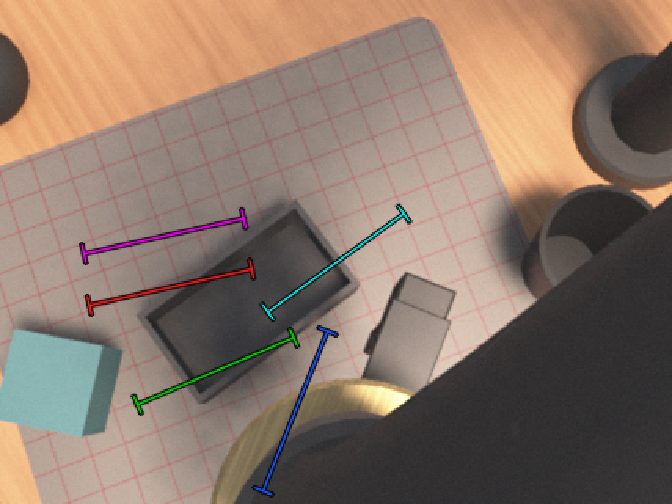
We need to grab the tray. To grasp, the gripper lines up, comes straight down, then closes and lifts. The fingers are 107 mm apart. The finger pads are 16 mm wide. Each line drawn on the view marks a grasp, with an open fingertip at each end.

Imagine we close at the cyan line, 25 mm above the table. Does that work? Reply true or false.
true
